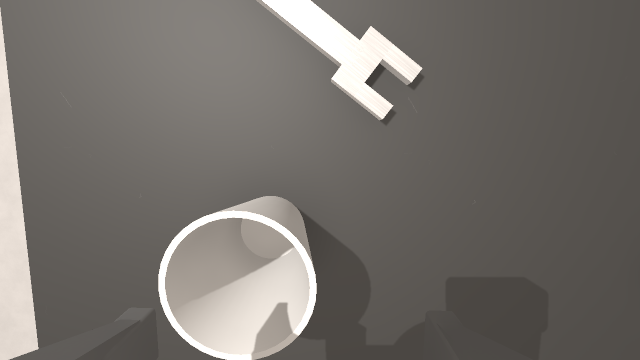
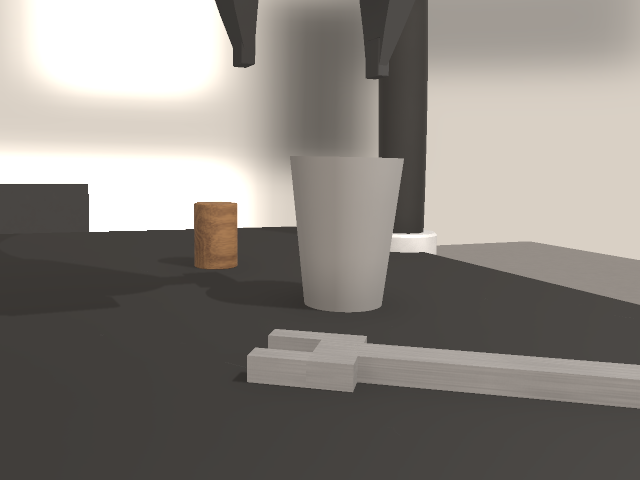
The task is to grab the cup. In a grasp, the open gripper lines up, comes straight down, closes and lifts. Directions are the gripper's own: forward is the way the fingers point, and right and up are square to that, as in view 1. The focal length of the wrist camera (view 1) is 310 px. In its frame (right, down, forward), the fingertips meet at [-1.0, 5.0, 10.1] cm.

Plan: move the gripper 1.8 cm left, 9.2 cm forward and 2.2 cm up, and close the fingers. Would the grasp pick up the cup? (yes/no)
no

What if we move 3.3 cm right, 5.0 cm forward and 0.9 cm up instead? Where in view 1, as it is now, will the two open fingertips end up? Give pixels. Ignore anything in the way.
[279, 252] and [459, 254]

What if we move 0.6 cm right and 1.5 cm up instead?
[173, 289] and [444, 291]

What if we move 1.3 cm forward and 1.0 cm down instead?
[177, 337] and [411, 339]

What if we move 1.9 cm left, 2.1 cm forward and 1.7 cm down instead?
[142, 338] and [358, 340]
